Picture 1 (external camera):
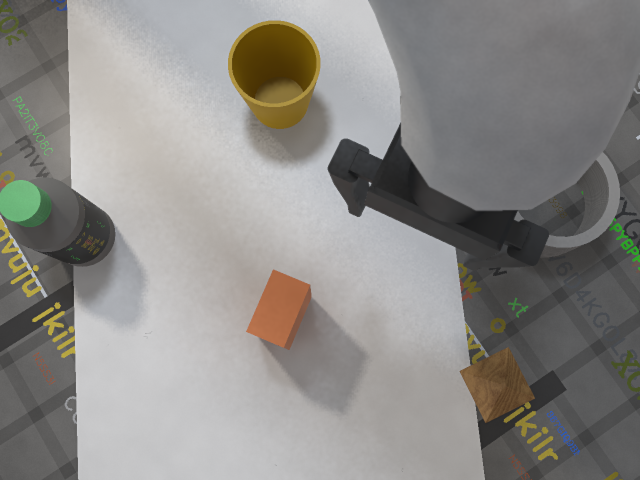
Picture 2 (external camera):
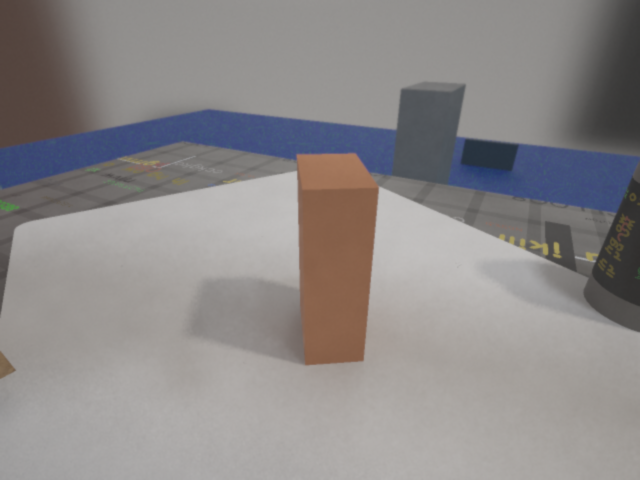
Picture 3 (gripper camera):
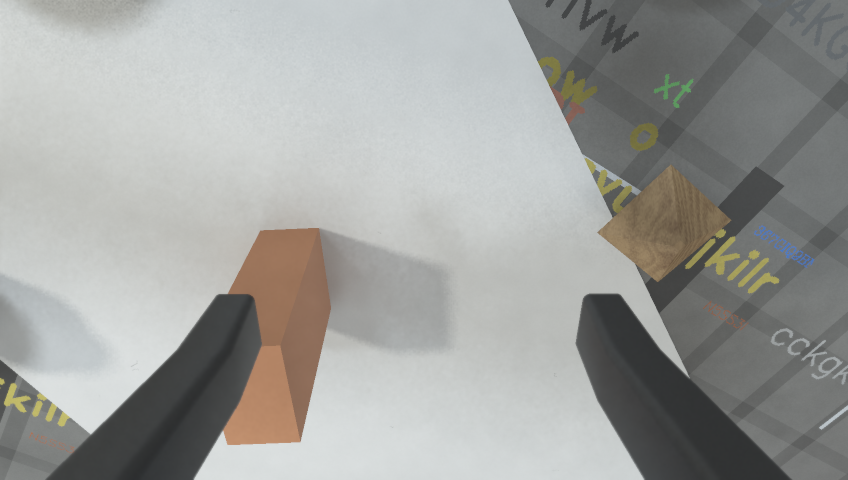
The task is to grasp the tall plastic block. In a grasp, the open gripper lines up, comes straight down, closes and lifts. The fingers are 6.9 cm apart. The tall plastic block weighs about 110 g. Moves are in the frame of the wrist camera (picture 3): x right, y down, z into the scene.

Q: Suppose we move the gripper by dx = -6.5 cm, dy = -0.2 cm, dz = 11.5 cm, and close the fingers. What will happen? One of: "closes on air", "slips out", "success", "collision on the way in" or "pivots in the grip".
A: success
